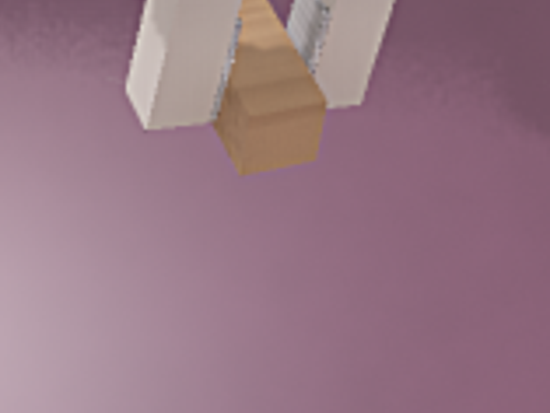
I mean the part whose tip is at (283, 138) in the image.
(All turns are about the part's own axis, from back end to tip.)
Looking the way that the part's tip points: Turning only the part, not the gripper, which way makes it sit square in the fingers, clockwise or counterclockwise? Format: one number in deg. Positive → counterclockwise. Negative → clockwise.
6
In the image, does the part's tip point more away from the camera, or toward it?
toward
